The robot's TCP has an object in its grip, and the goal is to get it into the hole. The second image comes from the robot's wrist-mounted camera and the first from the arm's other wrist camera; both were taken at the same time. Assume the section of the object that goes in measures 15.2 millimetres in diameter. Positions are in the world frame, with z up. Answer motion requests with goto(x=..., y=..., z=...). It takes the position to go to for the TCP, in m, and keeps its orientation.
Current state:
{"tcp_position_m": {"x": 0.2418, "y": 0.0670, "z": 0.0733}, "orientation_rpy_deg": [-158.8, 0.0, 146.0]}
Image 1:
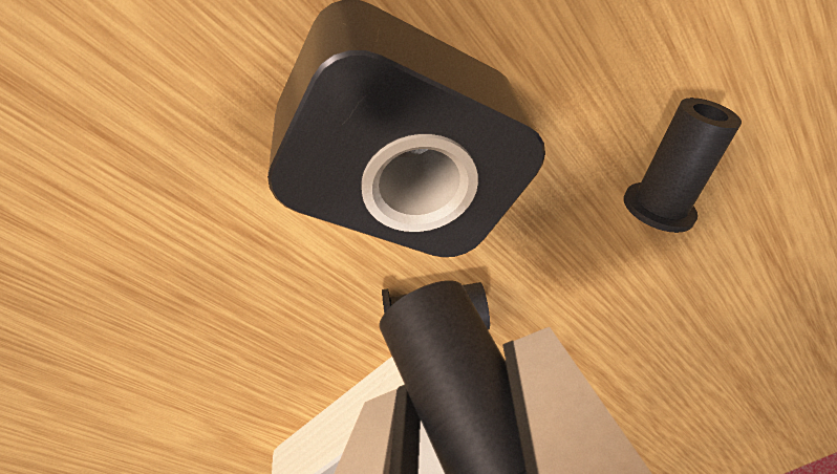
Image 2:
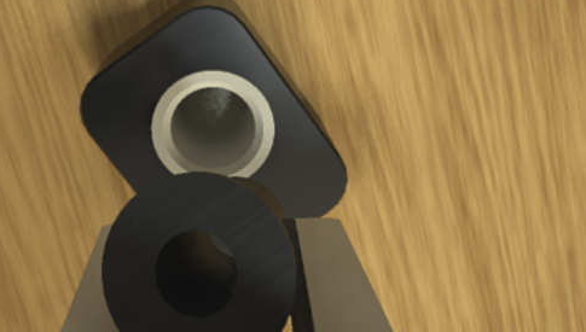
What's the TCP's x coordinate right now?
0.2418 m
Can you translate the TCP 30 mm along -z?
goto(x=0.2418, y=0.0670, z=0.0433)
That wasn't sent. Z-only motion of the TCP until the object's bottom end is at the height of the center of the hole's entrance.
goto(x=0.2418, y=0.0670, z=0.0388)
